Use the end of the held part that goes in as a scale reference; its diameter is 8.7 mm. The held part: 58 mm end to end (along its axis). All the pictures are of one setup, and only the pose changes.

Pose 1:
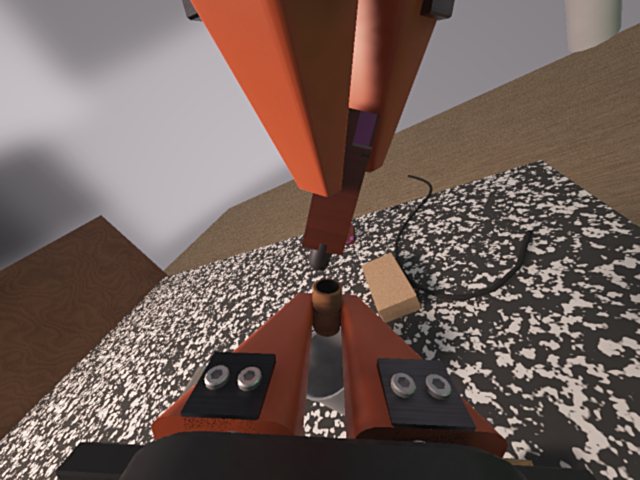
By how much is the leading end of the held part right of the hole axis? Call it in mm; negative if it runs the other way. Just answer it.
-4.2
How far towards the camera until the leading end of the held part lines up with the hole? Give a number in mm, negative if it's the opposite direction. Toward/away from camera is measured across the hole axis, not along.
0.8
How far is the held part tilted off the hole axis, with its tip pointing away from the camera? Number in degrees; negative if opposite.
-7.0
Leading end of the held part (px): x=317, y=266
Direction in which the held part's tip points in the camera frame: [-0.22, 0.93, 0.31]

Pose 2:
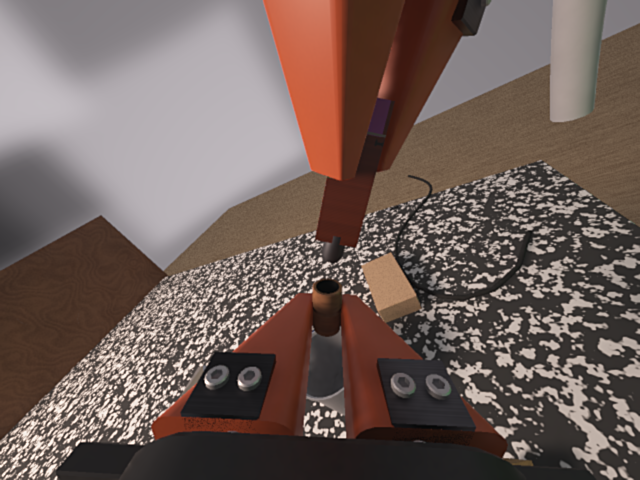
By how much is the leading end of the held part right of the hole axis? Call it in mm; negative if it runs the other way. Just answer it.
1.2
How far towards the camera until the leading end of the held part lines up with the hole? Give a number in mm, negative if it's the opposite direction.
1.5
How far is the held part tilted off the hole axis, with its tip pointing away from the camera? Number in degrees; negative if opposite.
-5.4
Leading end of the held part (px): x=331, y=259
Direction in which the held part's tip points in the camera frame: [-0.19, 0.92, 0.34]

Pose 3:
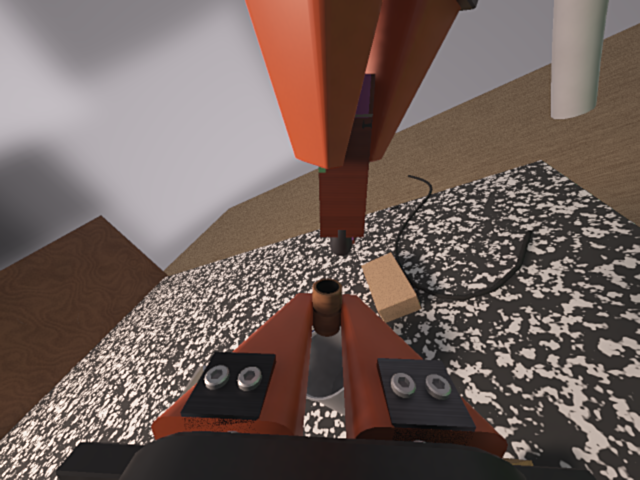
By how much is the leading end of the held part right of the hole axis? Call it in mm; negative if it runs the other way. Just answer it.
5.0
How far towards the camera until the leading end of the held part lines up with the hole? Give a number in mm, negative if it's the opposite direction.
1.6
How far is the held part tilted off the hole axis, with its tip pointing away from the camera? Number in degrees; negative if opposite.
1.6
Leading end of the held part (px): x=340, y=251
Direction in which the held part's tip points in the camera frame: [0.02, 0.89, 0.45]

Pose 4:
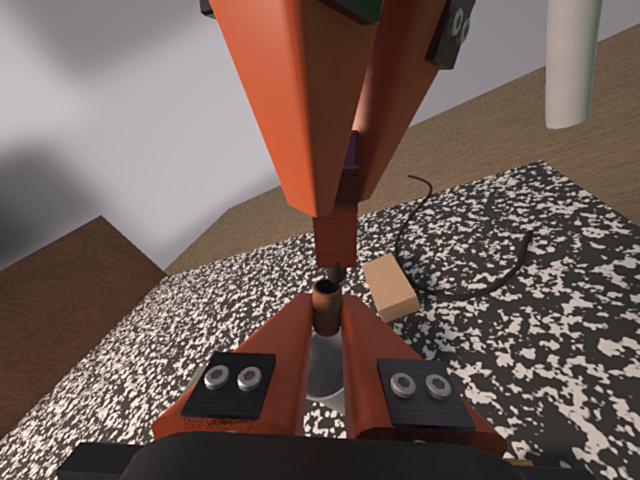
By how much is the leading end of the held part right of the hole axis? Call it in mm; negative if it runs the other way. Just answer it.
3.8
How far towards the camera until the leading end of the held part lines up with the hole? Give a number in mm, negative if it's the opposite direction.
4.0
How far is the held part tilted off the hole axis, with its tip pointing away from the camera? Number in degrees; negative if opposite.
4.4
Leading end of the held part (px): x=336, y=278
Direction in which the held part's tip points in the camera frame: [0.06, 0.87, 0.49]

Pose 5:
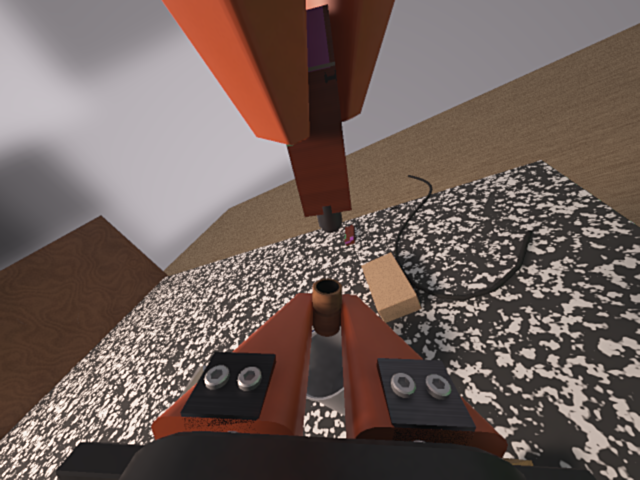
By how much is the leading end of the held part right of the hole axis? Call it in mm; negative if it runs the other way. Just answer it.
1.1
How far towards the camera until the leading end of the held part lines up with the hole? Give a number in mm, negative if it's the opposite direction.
-0.9
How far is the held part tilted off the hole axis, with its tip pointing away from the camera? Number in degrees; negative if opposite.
11.4
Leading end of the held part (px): x=331, y=228
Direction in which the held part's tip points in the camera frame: [0.18, 0.79, 0.58]

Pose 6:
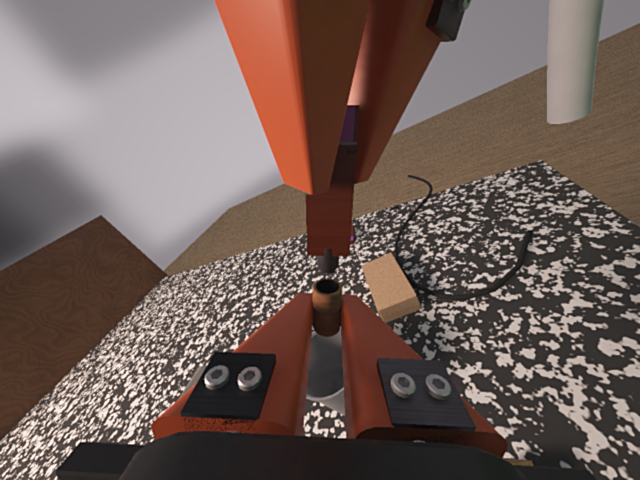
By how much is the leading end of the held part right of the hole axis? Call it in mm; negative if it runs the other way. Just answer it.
0.0
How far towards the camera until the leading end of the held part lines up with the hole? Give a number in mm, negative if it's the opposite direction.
0.0
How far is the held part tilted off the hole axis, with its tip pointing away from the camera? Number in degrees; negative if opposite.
0.0
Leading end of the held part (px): x=327, y=269
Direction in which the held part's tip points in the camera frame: [0.00, 0.90, 0.43]

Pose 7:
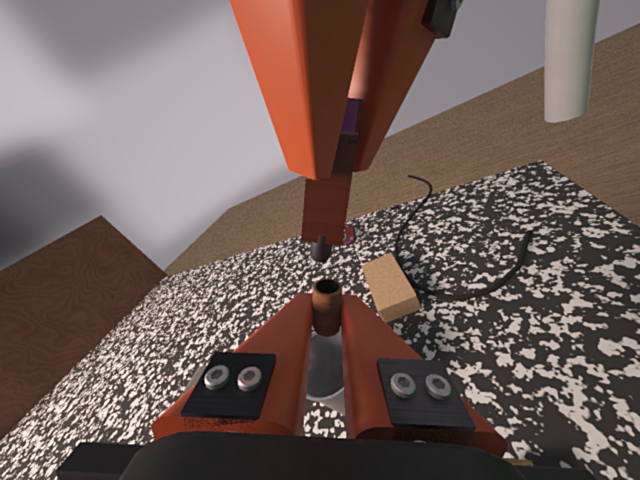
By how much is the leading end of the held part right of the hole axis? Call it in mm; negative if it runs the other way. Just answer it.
-3.4
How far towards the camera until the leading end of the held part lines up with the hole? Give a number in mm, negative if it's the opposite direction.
2.5
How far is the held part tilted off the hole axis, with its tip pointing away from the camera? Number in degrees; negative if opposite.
-6.1
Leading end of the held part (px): x=319, y=259
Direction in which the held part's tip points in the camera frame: [-0.10, 0.94, 0.33]

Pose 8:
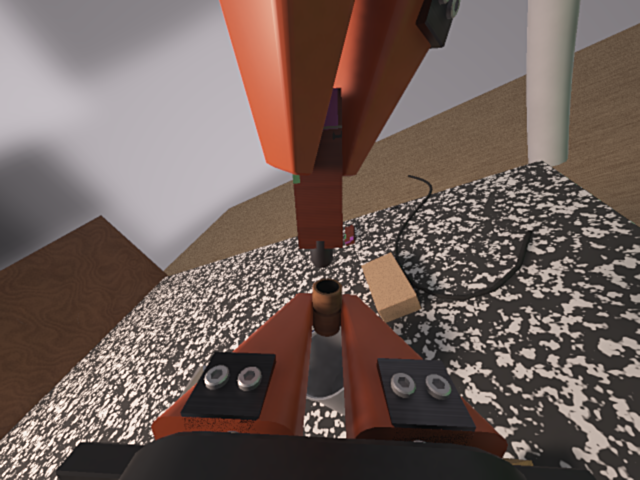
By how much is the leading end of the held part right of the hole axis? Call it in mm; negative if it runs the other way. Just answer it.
-2.4
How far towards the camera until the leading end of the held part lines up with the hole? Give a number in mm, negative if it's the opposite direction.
-2.6
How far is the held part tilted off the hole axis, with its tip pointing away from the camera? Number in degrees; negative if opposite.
-3.9
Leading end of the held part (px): x=322, y=264
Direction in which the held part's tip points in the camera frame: [0.04, 0.93, 0.36]
